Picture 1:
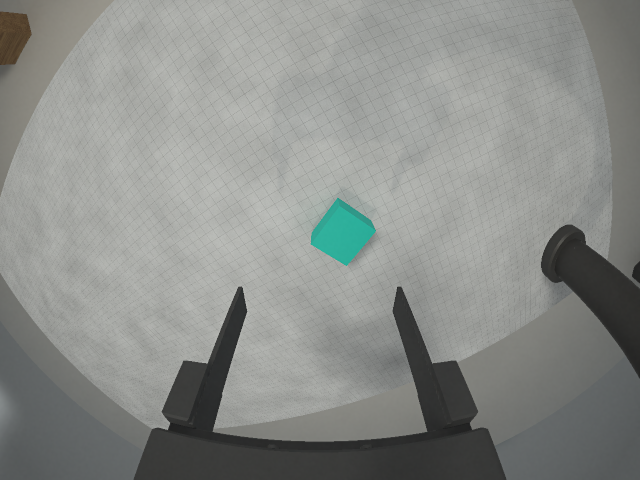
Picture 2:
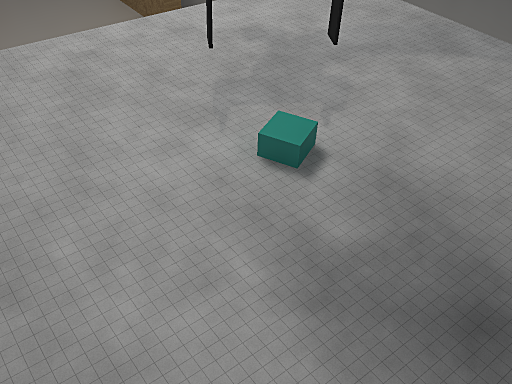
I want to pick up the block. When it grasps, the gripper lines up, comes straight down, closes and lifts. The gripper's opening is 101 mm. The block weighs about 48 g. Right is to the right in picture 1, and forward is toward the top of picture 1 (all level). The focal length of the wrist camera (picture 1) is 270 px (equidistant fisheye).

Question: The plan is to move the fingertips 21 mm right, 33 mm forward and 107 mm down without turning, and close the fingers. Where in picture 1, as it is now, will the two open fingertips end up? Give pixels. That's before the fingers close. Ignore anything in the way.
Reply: [289, 202] and [392, 203]

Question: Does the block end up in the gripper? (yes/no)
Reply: no

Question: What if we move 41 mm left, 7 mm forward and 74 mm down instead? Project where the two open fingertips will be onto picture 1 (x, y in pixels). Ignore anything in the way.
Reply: [221, 241] and [331, 242]

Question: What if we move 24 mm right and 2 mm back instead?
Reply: [279, 302] and [426, 299]
